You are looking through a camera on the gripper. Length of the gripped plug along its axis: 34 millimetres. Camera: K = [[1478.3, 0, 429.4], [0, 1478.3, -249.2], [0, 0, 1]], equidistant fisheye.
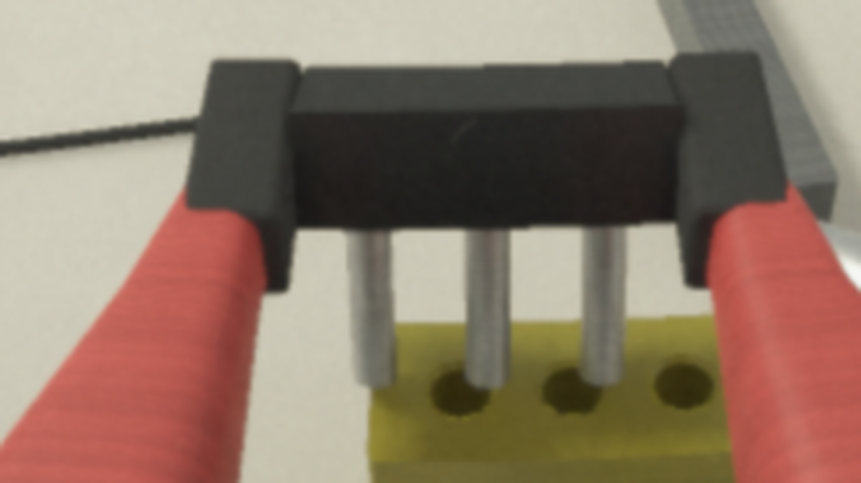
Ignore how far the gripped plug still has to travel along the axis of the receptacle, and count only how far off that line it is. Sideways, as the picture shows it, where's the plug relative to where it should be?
Too far left
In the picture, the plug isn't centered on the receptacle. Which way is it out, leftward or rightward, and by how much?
Leftward, 8.9 mm
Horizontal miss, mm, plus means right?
-8.9 mm
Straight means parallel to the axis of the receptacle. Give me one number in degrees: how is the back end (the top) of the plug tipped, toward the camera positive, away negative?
-21°
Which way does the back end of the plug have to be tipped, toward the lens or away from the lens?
Toward the lens
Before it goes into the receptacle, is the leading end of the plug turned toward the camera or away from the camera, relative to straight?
toward
